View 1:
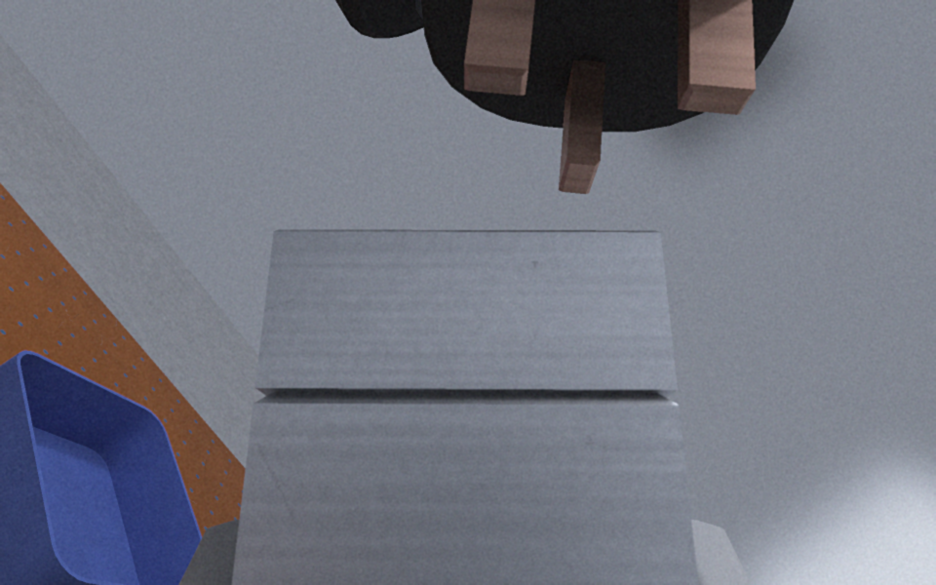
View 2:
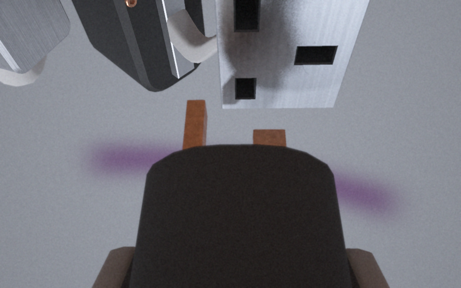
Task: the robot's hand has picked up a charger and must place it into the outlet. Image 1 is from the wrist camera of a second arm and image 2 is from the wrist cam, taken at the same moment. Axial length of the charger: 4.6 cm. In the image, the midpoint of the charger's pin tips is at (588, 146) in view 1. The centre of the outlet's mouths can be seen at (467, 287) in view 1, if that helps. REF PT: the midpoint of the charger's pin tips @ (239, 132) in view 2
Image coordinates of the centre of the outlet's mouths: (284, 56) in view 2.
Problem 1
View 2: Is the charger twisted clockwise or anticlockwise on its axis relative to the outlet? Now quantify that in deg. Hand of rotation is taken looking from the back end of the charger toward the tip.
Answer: 0.0°
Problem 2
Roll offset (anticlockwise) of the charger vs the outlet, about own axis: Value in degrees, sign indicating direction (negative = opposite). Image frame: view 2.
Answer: 0.0
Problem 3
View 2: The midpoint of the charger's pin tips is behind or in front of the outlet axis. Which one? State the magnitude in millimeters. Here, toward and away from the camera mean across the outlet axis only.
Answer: Behind, 12.5 mm
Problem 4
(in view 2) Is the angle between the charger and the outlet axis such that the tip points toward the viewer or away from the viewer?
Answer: Toward
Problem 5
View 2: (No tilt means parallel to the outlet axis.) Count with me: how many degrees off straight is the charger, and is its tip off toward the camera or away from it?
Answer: 6.1 degrees, toward the camera.
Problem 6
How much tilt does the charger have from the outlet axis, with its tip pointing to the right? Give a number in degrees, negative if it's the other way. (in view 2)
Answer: 1.0
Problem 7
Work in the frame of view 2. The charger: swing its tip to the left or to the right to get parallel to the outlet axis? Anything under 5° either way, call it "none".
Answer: none
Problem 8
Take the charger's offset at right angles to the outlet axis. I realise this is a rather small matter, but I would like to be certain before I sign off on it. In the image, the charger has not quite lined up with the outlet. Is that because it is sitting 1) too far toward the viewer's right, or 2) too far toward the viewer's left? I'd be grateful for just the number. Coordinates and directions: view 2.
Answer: 2
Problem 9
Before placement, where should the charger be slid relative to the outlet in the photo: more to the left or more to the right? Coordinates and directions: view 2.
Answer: It should be slid more to the right.
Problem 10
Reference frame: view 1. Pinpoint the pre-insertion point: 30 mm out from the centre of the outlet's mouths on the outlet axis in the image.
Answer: (468, 86)
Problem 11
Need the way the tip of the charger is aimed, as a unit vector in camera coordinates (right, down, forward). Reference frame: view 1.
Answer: [-0.11, 0.93, -0.34]
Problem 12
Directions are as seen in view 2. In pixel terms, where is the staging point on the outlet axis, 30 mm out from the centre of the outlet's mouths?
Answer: (298, 156)
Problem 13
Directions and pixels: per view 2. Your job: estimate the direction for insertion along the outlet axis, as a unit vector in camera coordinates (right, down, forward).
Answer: [0.01, -0.81, 0.59]
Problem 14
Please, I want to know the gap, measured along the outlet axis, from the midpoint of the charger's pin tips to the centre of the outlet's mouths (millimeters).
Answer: 13.0 mm
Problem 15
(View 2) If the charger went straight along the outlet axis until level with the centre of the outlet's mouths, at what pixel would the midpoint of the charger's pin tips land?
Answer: (238, 96)
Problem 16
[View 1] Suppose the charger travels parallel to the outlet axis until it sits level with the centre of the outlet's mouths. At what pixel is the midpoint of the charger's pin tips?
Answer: (595, 250)
